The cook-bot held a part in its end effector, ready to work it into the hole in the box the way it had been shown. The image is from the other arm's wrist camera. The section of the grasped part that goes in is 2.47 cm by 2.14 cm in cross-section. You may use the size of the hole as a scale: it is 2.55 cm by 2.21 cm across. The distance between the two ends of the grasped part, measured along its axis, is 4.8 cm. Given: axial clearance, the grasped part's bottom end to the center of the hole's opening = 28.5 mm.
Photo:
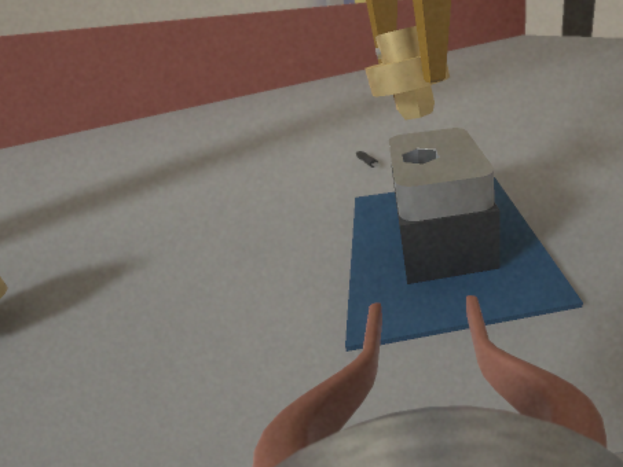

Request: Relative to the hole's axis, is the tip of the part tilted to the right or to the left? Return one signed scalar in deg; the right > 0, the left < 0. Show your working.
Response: Tip at (417, 115)
30 mm back along its center line: (405, 64)
If it were straight, that would be at (412, 64)
The difference has a component of 7.7 px to the left
At about 1.77 px/mm, that's 7.7 / 1.77 = 4.4 mm
Its rear end leans asin(4.4 / 30) = 8° that way, so its tip points to the right
=> 8

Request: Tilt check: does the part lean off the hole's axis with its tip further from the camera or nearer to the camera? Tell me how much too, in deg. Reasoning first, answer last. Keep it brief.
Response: If it were straight, the part would be seen about 73° from end-on
It's seen about 79° from end-on
Its rear end leans 79 - 73 = 6° further from the camera, so its tip points nearer to the camera
=> Nearer, 6°

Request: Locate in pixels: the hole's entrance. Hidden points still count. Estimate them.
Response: (420, 155)

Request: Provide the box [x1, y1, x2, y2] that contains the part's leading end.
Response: [403, 110, 432, 119]

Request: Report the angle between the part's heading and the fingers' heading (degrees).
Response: 11°

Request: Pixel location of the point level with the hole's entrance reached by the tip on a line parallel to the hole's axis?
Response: (421, 158)

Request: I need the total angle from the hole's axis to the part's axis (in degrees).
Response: 11°
